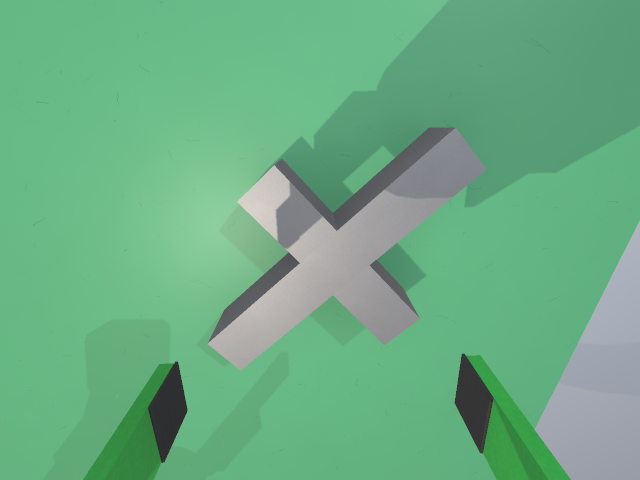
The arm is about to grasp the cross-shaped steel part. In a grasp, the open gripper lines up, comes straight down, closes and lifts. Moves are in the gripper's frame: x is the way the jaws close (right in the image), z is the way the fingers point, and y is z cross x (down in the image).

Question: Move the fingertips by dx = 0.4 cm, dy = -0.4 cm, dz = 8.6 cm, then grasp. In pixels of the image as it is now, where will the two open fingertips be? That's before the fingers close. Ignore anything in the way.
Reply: (254, 254) and (397, 250)

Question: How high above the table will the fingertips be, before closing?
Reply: 2.0 cm

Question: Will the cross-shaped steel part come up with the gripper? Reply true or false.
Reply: true
